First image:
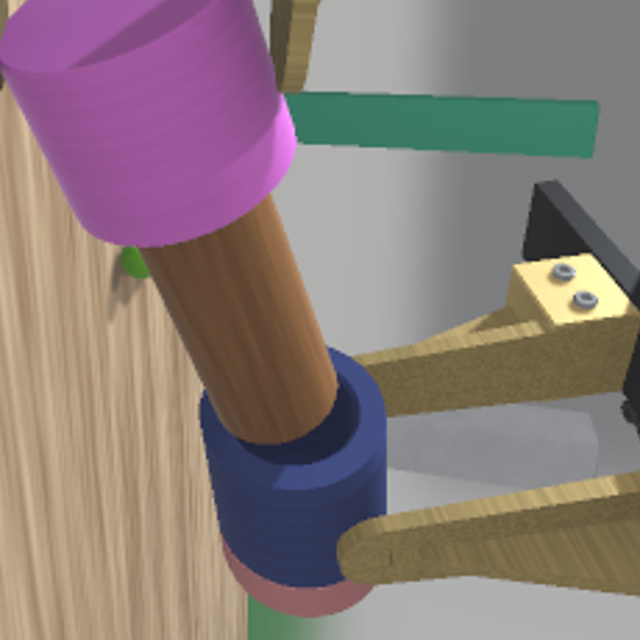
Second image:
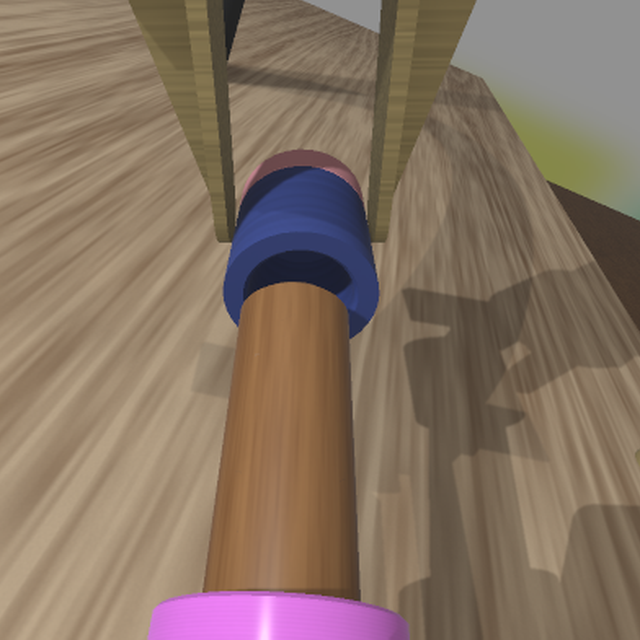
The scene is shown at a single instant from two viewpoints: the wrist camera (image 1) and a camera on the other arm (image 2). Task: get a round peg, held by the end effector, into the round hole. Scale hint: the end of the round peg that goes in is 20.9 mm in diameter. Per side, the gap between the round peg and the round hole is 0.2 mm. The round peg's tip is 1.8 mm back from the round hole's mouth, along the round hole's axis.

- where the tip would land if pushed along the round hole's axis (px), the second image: [294, 303]
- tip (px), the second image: [294, 309]
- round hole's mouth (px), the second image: [300, 297]
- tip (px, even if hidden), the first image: [277, 397]
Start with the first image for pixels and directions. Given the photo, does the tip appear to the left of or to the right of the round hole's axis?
left
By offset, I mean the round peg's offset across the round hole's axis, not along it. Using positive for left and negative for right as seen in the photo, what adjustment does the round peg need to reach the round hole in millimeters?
-2 mm
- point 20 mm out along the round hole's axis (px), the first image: [281, 322]
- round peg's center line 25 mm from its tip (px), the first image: [234, 293]
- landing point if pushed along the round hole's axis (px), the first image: [278, 404]
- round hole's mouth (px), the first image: [290, 408]
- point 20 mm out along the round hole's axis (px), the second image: [299, 374]
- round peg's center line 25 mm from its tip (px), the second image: [289, 431]
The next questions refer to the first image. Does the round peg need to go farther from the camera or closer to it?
Closer to the camera, by 1 mm.
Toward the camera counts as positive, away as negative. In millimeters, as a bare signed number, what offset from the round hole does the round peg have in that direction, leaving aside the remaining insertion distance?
-1
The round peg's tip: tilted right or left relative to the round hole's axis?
right
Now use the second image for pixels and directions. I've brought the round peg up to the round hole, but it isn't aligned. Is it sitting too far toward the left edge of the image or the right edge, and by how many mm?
The left edge, 1 mm
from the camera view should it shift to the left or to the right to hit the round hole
to the right
